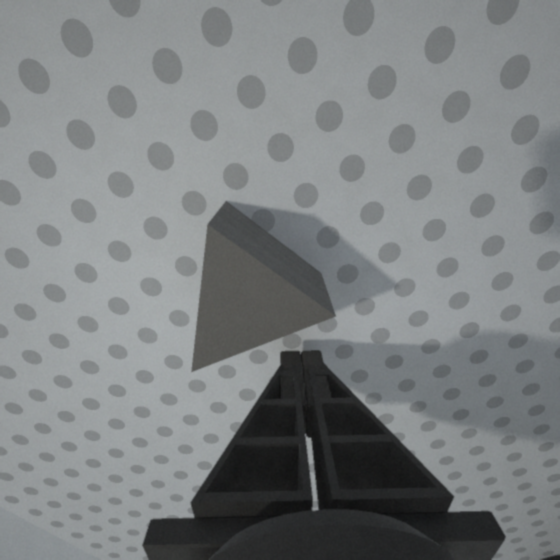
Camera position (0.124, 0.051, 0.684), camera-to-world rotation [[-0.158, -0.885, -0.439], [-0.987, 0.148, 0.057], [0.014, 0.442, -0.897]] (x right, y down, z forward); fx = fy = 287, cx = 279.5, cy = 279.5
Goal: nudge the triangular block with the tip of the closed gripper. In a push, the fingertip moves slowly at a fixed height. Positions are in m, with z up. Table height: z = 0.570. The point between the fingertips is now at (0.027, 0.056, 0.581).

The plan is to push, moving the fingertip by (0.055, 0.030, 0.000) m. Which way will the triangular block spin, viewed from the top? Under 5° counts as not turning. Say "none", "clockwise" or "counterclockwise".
clockwise

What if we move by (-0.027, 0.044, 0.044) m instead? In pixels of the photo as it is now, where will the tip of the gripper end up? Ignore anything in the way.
(205, 514)

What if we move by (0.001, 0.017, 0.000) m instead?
(264, 368)
